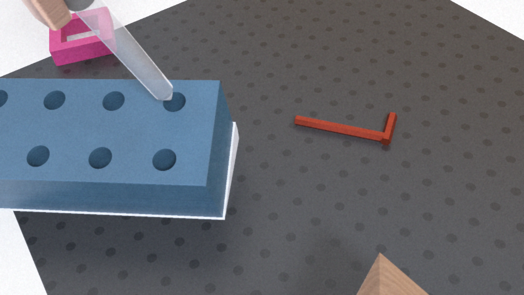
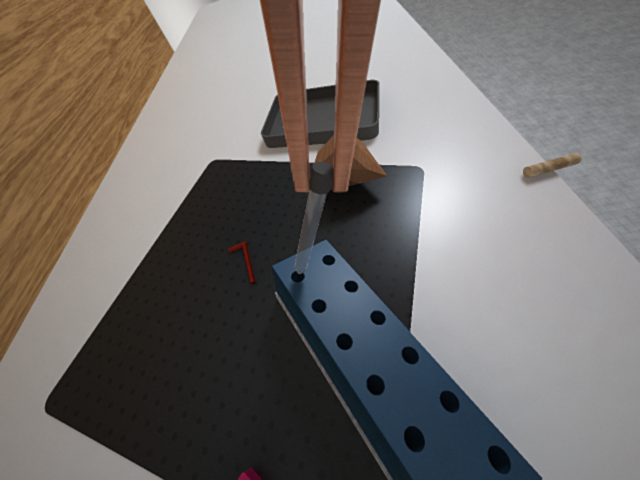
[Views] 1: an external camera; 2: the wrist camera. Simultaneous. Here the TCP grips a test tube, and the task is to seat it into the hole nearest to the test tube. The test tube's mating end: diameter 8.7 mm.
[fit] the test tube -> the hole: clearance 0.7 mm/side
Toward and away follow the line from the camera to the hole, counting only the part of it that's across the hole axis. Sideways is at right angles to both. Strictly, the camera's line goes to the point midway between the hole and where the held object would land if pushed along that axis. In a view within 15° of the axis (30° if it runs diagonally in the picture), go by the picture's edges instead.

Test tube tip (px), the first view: (169, 97)
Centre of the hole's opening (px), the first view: (174, 101)
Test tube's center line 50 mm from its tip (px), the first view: (116, 37)
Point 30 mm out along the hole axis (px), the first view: (154, 60)
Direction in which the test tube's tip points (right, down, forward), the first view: [0.18, 0.31, 0.93]
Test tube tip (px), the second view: (299, 272)
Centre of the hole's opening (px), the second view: (297, 276)
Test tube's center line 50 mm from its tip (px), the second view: (311, 222)
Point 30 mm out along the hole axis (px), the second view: (296, 250)
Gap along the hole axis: 5 mm
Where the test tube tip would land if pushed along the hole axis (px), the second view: (299, 276)
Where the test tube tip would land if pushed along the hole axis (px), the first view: (172, 103)
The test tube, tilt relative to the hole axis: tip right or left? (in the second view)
Left
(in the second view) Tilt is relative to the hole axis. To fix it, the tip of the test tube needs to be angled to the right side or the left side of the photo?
It needs to be angled to the right side.
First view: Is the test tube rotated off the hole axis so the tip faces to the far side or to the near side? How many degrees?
Far side, 4.6°
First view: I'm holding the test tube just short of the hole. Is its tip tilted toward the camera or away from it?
Away from the camera.
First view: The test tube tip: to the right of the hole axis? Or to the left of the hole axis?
Left
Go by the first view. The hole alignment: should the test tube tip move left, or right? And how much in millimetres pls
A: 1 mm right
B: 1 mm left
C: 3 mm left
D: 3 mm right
A
